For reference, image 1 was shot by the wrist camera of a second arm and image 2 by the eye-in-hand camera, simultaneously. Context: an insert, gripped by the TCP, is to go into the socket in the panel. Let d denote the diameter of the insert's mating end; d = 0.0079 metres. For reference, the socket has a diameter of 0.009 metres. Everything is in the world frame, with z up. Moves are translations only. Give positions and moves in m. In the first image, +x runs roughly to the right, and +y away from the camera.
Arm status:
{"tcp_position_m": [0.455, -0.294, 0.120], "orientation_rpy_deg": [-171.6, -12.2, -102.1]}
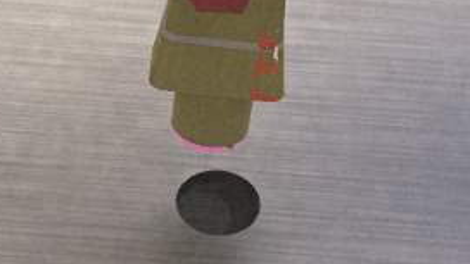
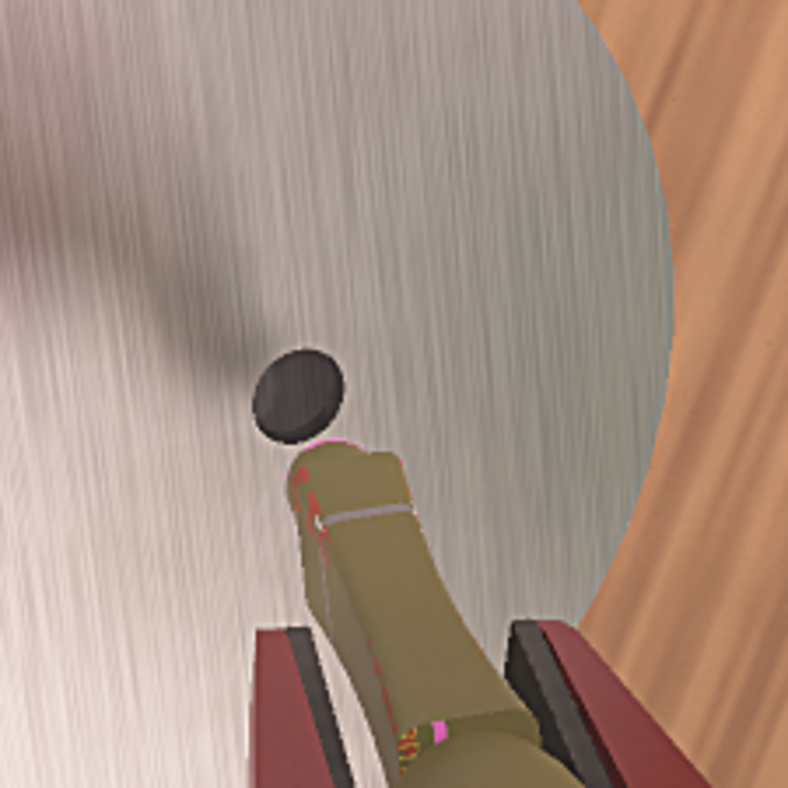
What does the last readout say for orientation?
[-171.6, -12.2, -102.1]
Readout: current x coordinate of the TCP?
0.455 m
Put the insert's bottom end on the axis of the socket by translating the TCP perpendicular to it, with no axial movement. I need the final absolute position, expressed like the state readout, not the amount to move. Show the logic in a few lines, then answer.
Now at [0.455, -0.294, 0.120]
Move by [0.002, -0.002, 0.000]
x: 0.455 + 0.002 = 0.457
y: -0.294 - 0.002 = -0.296
z: 0.120 + 0.000 = 0.120
Final answer: [0.457, -0.296, 0.120]
